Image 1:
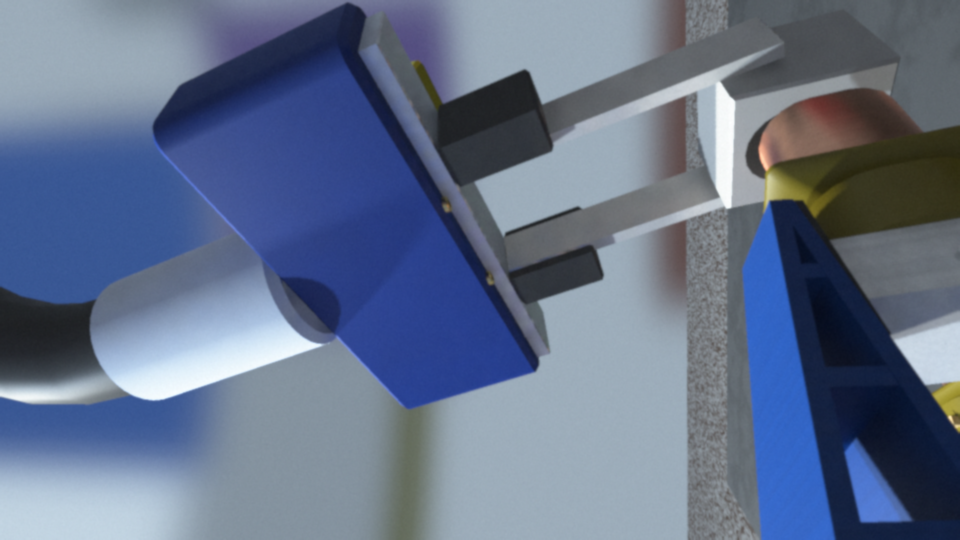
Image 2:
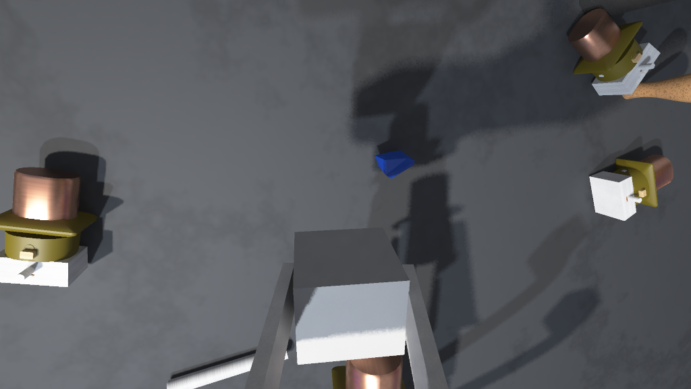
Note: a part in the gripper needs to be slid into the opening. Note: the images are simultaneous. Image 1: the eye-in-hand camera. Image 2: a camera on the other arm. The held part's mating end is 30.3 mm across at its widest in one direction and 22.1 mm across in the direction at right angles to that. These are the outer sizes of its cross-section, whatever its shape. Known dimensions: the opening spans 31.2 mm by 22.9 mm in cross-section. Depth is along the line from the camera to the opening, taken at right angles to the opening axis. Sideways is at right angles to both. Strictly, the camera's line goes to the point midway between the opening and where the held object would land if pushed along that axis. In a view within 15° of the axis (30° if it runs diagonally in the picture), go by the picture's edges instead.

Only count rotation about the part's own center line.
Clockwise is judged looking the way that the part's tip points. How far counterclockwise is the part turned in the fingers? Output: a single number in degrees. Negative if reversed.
15
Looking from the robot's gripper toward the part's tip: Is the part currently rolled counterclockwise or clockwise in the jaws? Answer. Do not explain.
Counterclockwise
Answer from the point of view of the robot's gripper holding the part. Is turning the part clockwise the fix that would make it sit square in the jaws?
Yes
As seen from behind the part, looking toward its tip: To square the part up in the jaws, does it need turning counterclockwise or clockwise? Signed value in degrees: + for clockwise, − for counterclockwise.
15
